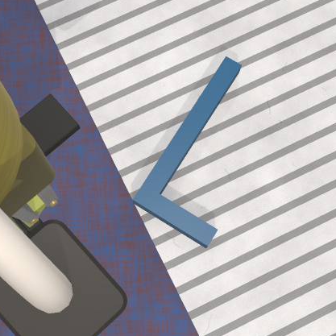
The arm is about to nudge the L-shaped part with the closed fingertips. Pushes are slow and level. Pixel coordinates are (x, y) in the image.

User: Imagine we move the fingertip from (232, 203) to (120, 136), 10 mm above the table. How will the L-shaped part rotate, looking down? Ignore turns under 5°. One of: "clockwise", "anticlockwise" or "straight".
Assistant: clockwise
